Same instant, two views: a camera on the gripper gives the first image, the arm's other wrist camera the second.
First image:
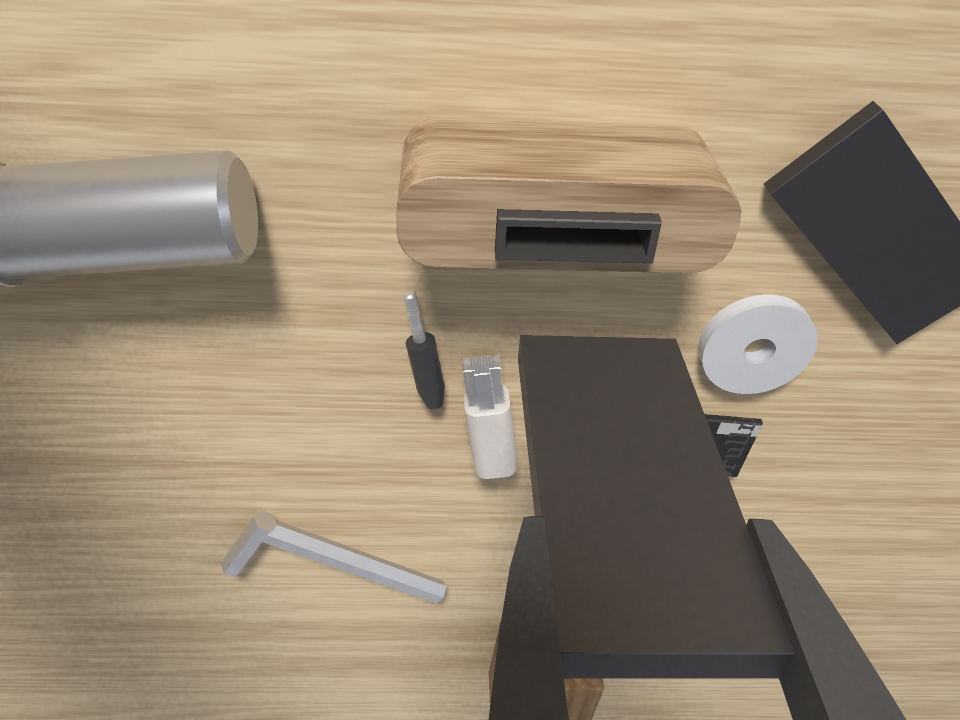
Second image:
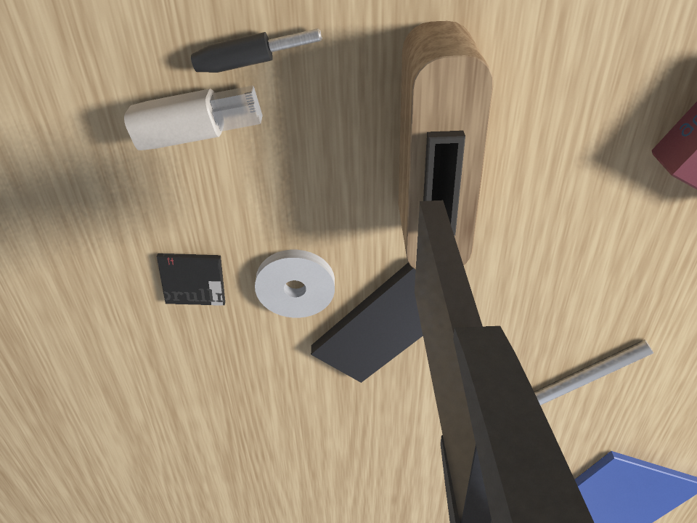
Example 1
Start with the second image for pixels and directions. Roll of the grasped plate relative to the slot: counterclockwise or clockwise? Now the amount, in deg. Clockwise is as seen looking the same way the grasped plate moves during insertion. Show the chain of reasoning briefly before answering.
Across its tip, its midline runs from [416, 249] to [438, 248]
Matched to the slot, that would run from [416, 249] to [438, 248]
So it's rolled about 0°
So: 0°
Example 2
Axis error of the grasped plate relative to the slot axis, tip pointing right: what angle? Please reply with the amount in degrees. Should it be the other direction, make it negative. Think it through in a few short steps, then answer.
Tip at [427, 248]
50 mm back along its center line: [461, 383]
If it were straight, that would be at [455, 383]
The difference has a component of 5.2 px right
At about 4.52 px/mm, that's 5.2 / 4.52 = 1.2 mm
Its tail end leans asin(1.2 / 50) = 1° that way, so its tip points left
So: -1
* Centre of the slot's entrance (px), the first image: [577, 241]
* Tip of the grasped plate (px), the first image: [596, 348]
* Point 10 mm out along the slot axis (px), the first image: [583, 264]
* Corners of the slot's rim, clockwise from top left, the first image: [506, 226], [651, 230], [646, 256], [504, 253]
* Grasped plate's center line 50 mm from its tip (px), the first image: [640, 532]
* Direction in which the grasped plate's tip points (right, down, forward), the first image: [-0.03, -0.61, 0.79]
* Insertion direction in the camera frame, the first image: [-0.03, -0.63, 0.78]
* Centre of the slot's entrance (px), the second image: [443, 190]
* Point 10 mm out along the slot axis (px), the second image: [447, 206]
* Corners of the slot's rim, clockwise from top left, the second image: [435, 143], [458, 142], [450, 231], [429, 232]
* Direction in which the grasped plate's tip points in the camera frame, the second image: [-0.04, -0.62, 0.78]
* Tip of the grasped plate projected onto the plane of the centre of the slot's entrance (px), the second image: [416, 194]
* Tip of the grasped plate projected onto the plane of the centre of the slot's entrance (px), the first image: [579, 273]
